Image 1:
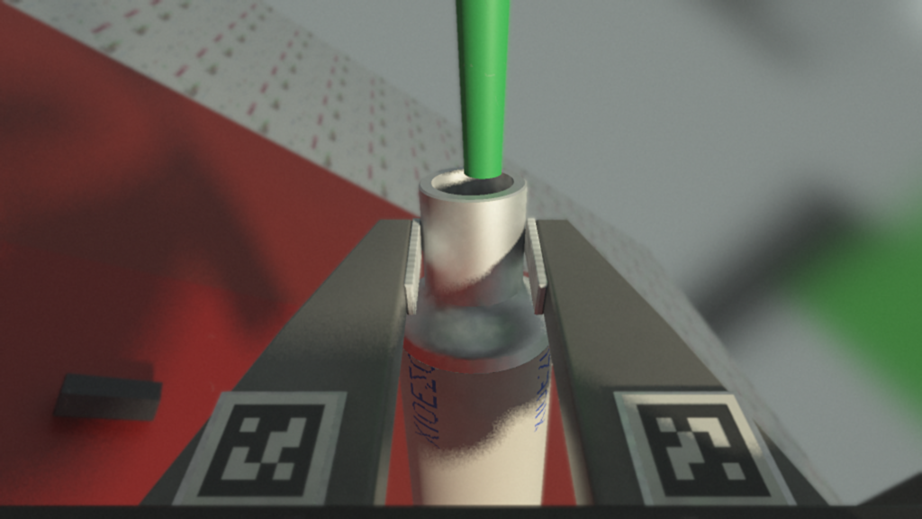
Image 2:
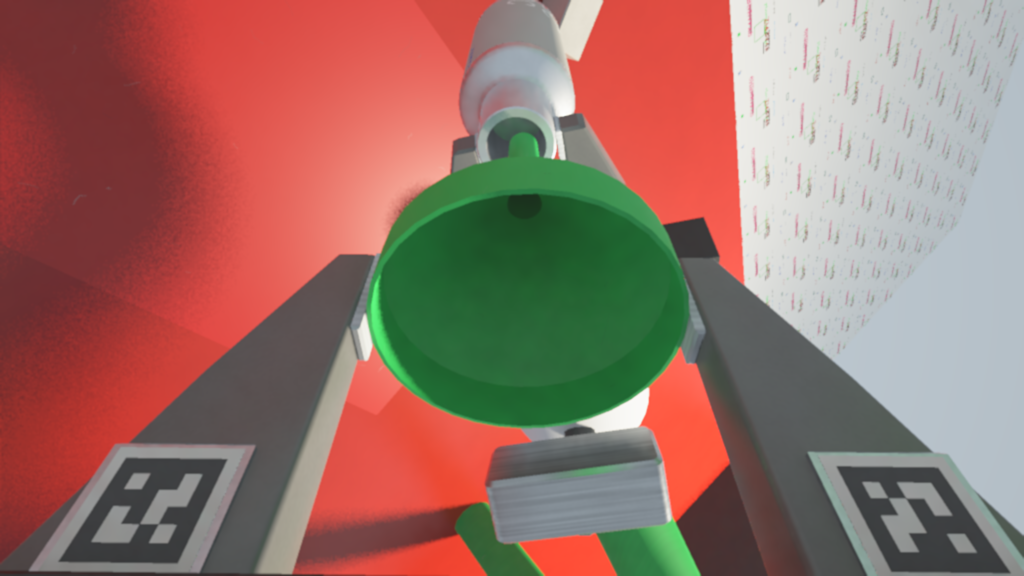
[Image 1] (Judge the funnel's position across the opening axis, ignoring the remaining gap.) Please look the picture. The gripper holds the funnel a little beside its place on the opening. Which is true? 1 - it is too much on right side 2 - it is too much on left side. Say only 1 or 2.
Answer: 1
